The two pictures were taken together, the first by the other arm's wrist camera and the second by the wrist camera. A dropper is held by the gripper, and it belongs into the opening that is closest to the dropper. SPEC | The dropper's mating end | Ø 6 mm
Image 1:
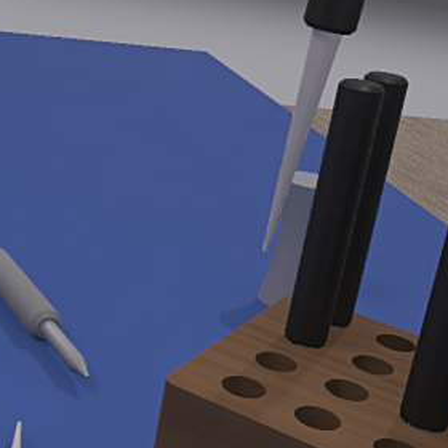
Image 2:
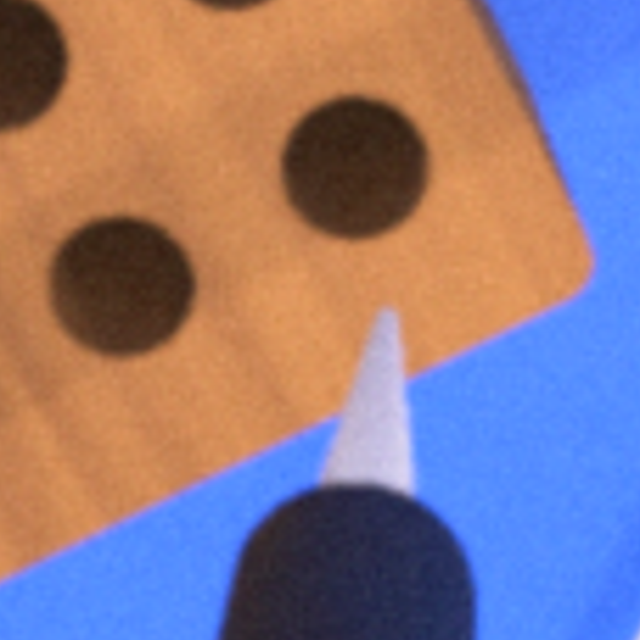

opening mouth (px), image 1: (243, 386)
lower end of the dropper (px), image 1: (265, 250)
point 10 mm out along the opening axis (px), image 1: (251, 347)
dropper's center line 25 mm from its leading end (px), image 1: (296, 139)
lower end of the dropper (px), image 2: (386, 318)
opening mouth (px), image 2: (355, 168)
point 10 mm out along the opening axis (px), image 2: (359, 204)
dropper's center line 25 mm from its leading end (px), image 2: (371, 441)
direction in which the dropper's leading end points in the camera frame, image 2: [0.07, -0.28, 0.96]
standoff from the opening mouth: 33 mm
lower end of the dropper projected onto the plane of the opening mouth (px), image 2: (367, 184)
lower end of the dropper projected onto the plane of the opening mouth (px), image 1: (237, 385)

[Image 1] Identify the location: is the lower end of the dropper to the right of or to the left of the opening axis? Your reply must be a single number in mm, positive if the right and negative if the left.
-1

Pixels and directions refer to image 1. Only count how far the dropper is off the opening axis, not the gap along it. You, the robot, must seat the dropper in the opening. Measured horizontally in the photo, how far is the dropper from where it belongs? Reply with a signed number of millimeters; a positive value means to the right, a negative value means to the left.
-1 mm

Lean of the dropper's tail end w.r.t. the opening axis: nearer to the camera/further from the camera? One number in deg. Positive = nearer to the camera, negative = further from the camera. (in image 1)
-1
